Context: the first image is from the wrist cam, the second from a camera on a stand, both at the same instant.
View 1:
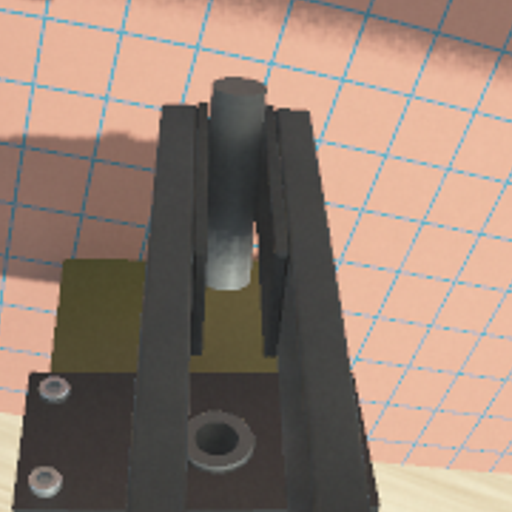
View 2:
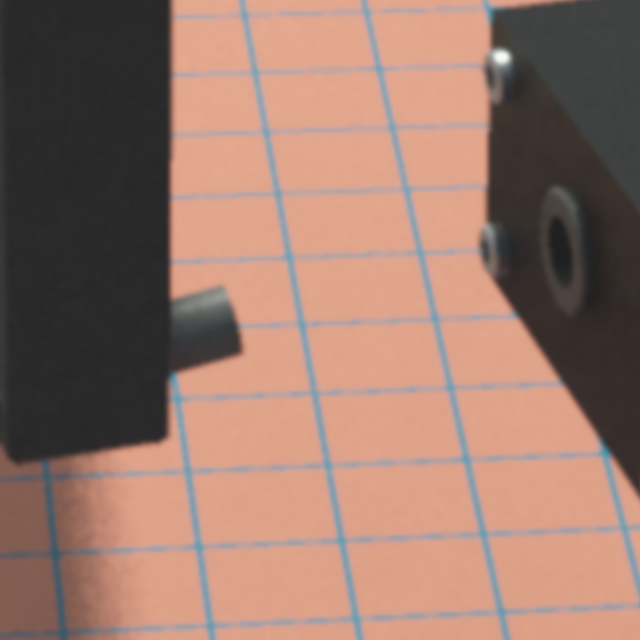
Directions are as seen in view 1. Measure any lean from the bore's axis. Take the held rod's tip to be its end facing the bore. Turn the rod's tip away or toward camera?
away

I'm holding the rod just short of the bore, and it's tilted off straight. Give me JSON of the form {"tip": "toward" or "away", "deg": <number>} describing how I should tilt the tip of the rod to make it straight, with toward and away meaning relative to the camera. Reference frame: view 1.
{"tip": "away", "deg": 9}

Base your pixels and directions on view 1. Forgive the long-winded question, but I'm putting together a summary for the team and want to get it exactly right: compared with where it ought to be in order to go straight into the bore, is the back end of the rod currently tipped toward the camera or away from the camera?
Away

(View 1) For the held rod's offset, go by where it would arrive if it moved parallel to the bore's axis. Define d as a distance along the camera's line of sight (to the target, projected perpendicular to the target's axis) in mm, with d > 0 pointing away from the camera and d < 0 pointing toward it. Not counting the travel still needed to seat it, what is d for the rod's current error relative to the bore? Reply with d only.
2.2

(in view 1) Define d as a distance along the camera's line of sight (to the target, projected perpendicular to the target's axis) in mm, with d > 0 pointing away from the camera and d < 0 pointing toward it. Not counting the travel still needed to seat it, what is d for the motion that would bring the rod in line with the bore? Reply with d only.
-2.2
